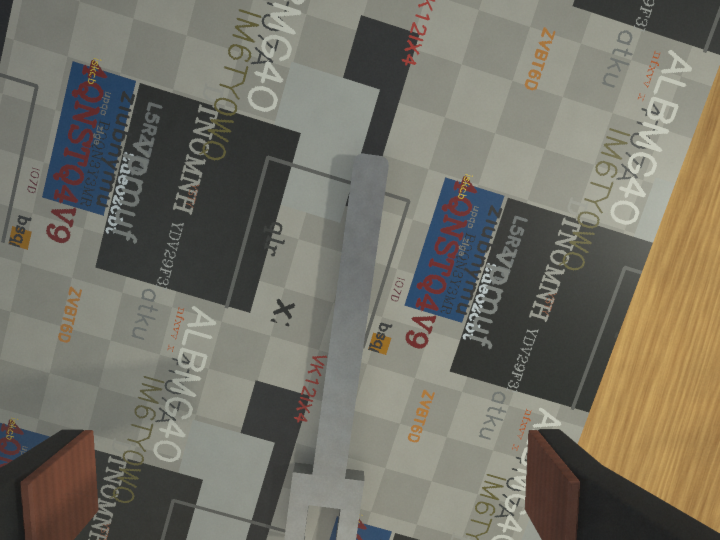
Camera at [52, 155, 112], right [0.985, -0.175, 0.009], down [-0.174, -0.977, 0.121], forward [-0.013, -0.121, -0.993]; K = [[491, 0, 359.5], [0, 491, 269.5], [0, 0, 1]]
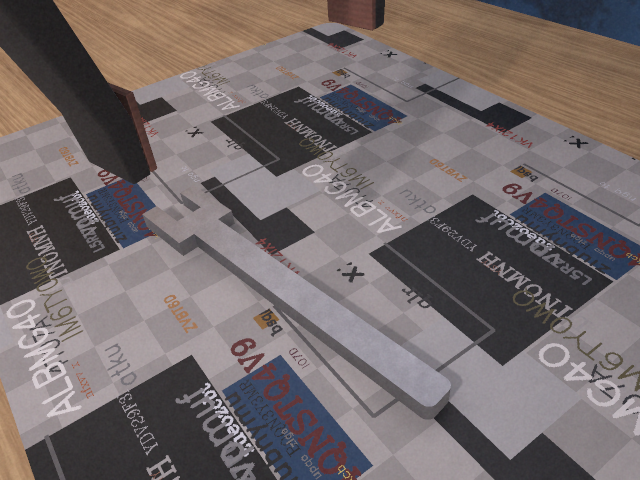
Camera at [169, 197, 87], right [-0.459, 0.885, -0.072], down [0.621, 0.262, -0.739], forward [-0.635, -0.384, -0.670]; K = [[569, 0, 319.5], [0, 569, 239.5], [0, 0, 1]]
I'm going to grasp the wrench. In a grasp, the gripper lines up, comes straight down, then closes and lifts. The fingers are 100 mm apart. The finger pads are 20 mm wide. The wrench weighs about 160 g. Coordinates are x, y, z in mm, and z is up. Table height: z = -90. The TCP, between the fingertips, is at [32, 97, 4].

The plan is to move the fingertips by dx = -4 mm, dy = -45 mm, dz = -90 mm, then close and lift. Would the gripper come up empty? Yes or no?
No

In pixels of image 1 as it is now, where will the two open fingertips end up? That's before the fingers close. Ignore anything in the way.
[224, 458] and [459, 458]

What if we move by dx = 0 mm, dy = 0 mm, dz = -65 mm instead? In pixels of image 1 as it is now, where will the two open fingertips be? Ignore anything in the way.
[190, 375] and [464, 375]

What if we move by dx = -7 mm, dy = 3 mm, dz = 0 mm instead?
[66, 461] and [496, 461]

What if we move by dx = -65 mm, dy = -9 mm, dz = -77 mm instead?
[42, 416] and [297, 416]

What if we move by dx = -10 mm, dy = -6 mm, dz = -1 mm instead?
[64, 499] and [485, 498]
